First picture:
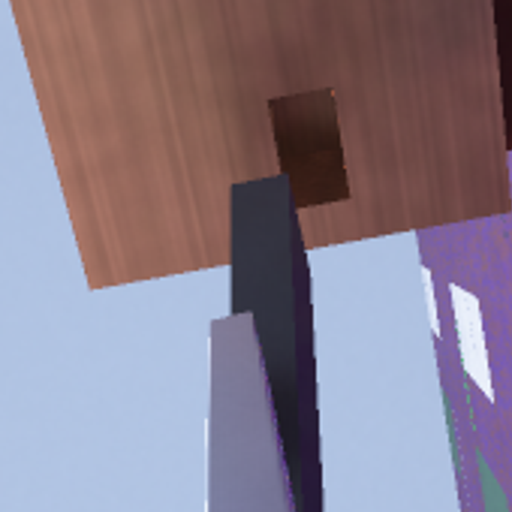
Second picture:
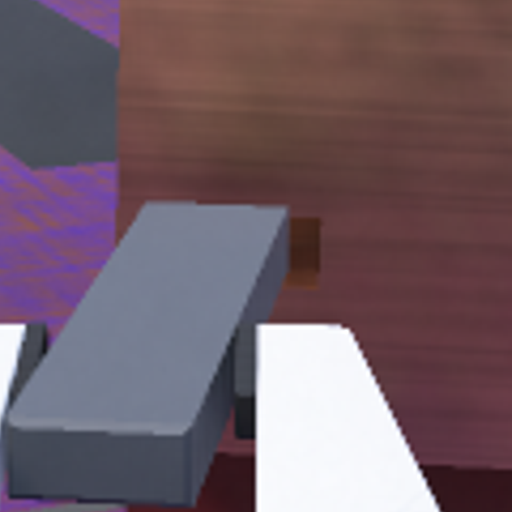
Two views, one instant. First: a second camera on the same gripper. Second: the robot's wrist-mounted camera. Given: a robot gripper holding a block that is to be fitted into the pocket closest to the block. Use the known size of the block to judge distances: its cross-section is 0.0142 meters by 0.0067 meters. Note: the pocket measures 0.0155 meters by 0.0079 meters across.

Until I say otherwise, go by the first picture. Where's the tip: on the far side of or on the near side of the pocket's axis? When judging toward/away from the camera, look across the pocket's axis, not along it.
far side
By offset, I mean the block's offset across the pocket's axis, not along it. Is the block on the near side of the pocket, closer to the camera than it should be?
No
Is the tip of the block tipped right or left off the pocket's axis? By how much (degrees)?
right, 2°
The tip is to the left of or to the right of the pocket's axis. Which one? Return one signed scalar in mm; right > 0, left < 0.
-5.6
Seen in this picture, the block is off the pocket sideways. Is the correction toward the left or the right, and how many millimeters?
Toward the right, 5.6 mm
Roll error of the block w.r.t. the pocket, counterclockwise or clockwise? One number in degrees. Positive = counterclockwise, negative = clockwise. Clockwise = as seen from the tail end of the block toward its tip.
+2
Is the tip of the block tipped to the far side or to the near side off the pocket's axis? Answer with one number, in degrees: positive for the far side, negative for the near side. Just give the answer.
-4
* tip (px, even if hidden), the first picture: (271, 226)
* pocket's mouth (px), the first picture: (309, 150)
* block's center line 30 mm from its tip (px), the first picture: (276, 387)
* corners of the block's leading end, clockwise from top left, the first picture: (237, 184), (283, 175), (304, 265), (260, 273)
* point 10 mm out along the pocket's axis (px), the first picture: (315, 190)
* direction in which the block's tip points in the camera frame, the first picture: [0.06, -0.68, 0.73]
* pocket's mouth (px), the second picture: (246, 250)
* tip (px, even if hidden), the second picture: (217, 235)
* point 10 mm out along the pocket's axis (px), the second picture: (240, 282)
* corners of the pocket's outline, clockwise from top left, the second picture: (174, 211), (321, 218), (318, 289), (172, 282)
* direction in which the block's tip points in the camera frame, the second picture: [0.12, -0.28, 0.95]
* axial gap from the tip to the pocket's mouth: 12.5 mm
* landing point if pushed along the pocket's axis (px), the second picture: (227, 197)
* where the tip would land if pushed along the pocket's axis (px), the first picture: (266, 175)
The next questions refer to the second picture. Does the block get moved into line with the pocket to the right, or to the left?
right
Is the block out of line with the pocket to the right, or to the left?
left
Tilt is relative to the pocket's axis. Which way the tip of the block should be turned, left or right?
It should be turned to the left.
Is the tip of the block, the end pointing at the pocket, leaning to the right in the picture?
Yes
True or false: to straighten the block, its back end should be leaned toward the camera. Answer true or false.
false
